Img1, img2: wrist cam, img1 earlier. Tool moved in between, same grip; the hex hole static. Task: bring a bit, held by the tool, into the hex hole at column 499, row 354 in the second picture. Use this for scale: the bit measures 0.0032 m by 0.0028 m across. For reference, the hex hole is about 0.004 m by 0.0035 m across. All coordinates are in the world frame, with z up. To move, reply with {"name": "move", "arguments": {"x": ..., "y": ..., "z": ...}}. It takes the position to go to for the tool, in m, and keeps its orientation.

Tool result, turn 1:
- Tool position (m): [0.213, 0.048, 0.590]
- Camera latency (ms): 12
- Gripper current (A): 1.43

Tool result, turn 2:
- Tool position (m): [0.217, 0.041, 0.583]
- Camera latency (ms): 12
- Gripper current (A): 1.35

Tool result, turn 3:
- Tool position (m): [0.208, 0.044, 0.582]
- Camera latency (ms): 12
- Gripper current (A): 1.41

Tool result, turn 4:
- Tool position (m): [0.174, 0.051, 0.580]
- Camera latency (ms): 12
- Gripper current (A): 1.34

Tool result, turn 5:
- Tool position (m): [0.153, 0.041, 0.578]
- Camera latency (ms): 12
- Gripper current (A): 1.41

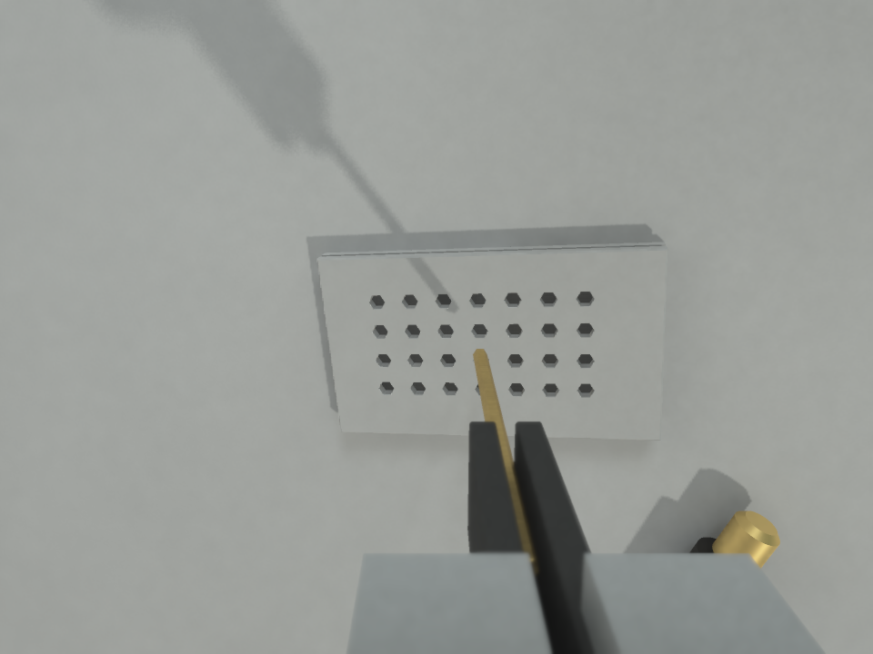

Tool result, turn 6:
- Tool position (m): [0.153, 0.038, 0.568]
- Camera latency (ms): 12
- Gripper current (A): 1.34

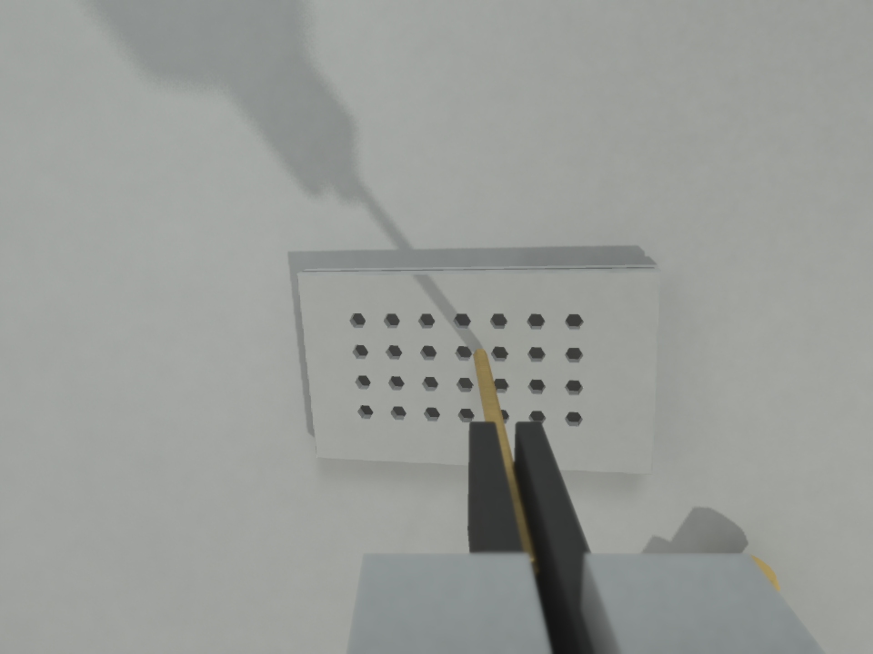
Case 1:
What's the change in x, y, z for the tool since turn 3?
[-0.055, -0.006, -0.014]

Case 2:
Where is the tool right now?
[0.153, 0.038, 0.568]

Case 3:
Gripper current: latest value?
1.34 A
